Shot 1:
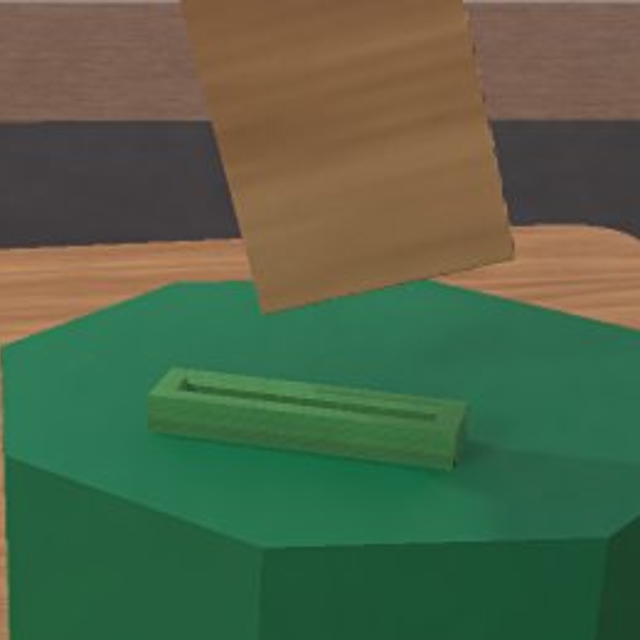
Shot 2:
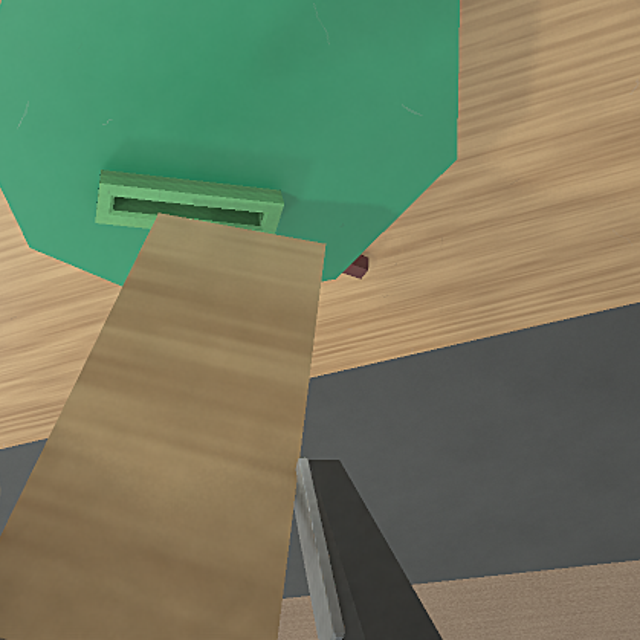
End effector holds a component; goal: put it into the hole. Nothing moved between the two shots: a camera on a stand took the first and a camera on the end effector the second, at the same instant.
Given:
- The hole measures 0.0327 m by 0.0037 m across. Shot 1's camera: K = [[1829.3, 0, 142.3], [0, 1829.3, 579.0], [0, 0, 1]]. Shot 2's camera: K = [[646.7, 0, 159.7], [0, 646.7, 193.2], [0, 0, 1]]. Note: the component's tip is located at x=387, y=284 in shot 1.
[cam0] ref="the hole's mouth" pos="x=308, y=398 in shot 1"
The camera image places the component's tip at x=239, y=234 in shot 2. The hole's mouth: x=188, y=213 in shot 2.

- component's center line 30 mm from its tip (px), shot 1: x=332, y=48
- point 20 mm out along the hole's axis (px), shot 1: x=316, y=246
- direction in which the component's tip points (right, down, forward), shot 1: [0.27, 0.88, 0.38]
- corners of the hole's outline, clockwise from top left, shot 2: x=114, y=198, x=264, y=214, x=260, y=228, x=112, y=212
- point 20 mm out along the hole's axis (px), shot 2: x=193, y=277
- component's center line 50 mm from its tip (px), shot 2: x=170, y=460
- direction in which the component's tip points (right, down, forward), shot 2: [0.28, -0.55, 0.79]
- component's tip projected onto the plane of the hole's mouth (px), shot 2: x=231, y=192
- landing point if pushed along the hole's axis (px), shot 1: x=380, y=387
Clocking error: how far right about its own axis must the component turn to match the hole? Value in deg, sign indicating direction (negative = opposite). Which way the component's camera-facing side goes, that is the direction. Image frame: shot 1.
-7
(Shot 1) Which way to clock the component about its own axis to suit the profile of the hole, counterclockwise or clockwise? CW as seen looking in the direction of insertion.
clockwise
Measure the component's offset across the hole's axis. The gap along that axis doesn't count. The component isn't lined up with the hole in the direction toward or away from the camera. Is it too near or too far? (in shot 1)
Too far
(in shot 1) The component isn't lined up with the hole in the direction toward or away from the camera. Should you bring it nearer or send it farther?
Nearer
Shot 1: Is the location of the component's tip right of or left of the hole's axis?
right
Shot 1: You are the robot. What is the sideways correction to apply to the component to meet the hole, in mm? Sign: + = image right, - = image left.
-9 mm
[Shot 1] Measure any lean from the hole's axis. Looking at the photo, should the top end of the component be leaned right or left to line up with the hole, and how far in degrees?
Right, 17°
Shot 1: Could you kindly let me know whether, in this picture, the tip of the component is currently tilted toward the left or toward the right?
The tip is tilted toward the right.
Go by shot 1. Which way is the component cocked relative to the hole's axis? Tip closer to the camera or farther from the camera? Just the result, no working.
closer
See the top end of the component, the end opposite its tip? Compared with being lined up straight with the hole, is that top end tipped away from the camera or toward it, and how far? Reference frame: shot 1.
Away from the camera, 2 degrees.
